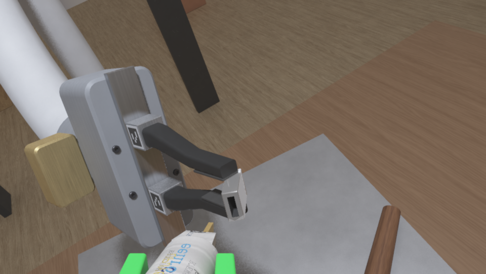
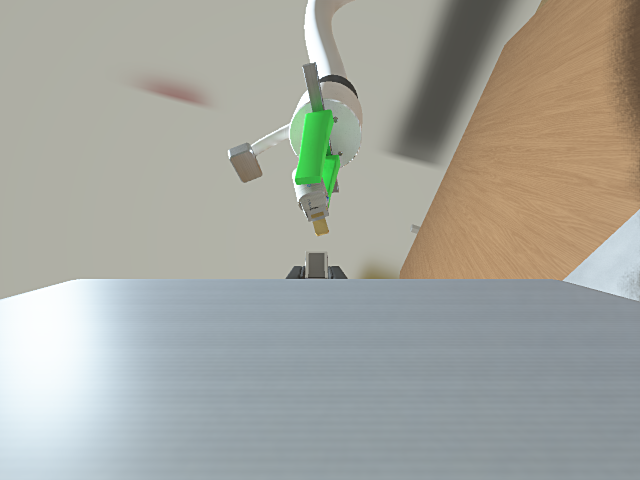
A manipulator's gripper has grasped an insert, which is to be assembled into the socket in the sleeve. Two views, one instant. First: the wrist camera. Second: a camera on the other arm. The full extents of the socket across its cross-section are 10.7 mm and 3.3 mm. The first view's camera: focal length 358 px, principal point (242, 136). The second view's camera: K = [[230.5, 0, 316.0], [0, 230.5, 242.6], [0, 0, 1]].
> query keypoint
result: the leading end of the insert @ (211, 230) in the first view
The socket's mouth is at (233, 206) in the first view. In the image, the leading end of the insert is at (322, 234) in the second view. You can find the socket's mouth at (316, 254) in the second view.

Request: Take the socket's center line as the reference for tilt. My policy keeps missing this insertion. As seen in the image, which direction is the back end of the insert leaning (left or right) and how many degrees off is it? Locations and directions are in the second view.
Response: Left, 12 degrees
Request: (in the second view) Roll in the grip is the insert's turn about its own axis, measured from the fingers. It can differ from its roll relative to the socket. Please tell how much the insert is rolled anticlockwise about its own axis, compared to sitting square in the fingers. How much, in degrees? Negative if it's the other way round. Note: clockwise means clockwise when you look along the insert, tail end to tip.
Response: -1
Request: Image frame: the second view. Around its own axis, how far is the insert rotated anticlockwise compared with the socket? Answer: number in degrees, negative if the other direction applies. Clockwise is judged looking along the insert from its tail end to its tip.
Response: -13
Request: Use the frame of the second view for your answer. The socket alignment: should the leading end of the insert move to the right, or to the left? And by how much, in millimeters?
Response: 4.5 mm left
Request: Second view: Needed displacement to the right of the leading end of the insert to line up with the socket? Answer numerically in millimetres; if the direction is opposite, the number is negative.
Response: -4.5
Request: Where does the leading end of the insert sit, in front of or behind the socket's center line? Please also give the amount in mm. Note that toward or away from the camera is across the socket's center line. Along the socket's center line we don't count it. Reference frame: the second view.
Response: 9.7 mm in front
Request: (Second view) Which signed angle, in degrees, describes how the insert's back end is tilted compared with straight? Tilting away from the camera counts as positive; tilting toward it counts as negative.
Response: -3°
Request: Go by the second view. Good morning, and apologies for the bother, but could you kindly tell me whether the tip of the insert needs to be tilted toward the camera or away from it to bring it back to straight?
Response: Toward
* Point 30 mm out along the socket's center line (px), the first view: (226, 248)
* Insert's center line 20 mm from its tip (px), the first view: (200, 252)
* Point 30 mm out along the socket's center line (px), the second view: (316, 222)
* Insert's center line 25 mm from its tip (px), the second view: (315, 207)
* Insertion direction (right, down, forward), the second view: [0.00, 0.80, -0.60]
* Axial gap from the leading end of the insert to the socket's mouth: 10.0 mm
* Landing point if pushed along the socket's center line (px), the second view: (323, 245)
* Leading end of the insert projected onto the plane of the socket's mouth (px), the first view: (214, 218)
